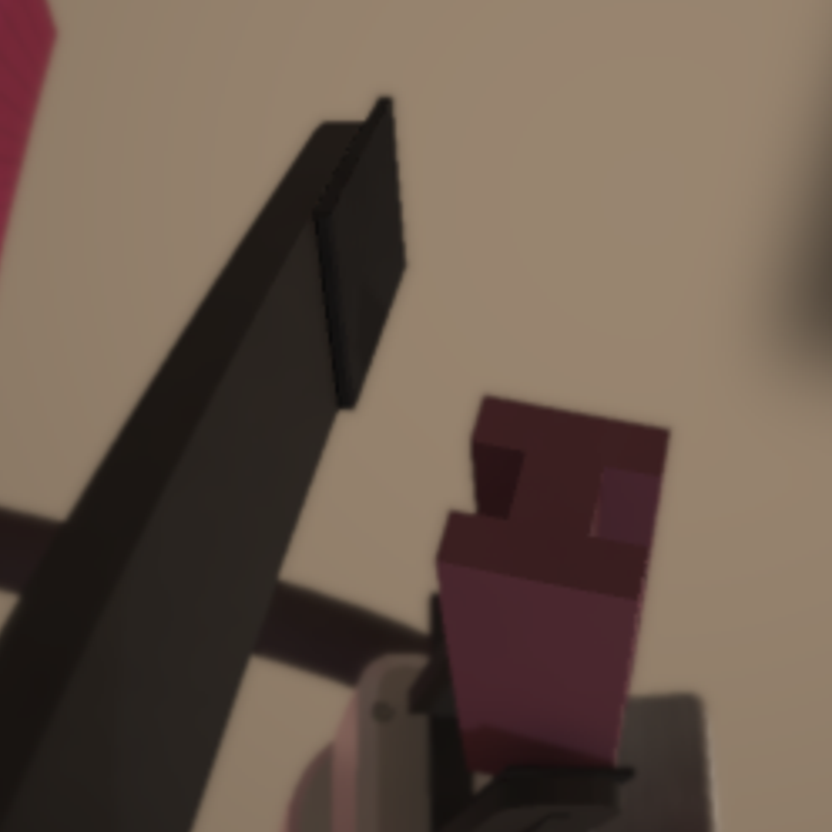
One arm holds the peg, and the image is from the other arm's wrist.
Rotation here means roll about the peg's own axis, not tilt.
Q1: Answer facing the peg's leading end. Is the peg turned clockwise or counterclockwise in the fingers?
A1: clockwise
